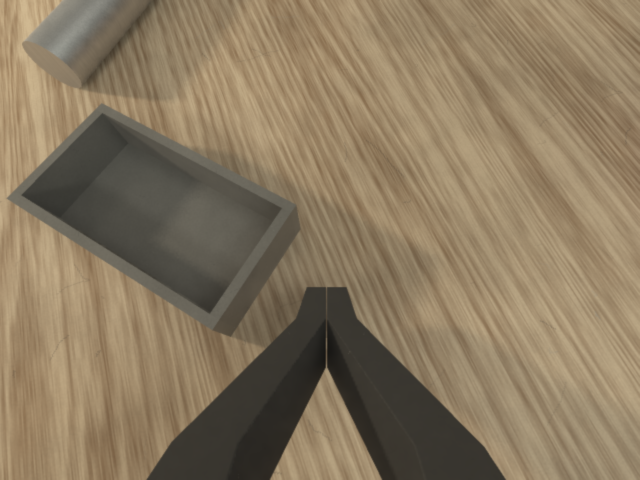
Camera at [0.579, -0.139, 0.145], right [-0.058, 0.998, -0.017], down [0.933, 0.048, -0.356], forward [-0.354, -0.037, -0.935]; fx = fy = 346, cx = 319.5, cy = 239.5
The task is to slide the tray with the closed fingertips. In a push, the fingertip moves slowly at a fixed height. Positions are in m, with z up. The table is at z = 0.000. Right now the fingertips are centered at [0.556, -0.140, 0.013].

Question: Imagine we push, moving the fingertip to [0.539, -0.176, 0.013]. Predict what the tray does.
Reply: It slides along with almost no turn.

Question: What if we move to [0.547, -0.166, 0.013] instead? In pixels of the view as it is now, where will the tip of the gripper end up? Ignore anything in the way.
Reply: [260, 281]

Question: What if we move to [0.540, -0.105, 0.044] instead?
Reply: [441, 244]
